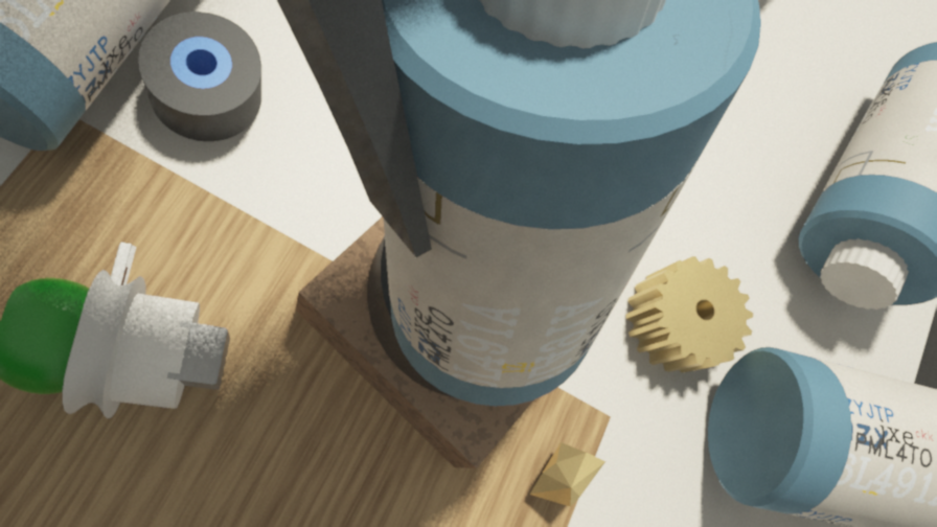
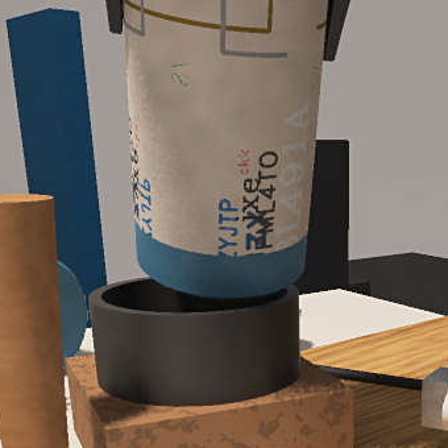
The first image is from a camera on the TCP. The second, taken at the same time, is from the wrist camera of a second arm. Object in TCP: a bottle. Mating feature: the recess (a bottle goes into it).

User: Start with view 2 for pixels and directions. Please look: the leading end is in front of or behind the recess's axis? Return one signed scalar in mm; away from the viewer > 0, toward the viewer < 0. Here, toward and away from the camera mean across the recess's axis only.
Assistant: 8.8
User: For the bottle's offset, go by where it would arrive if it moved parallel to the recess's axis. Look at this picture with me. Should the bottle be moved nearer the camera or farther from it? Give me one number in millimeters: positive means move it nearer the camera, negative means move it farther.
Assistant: +8.8 mm
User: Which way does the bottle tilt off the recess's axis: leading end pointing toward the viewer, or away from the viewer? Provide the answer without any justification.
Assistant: away
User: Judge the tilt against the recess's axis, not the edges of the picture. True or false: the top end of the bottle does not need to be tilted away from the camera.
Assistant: False
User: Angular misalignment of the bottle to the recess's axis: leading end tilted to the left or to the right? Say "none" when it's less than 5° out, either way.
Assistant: none
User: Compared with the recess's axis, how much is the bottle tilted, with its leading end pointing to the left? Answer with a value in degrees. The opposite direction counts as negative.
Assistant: 3
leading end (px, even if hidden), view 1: (493, 309)
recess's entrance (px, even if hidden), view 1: (495, 274)
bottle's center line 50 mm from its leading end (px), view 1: (515, 208)
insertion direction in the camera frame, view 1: [-0.27, 0.26, 0.93]
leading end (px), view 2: (222, 262)
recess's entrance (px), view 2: (196, 291)
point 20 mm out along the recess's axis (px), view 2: (192, 229)
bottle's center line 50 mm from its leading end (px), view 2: (225, 111)
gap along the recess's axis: 7.9 mm
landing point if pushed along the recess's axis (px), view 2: (223, 285)
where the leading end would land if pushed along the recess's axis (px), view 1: (484, 315)
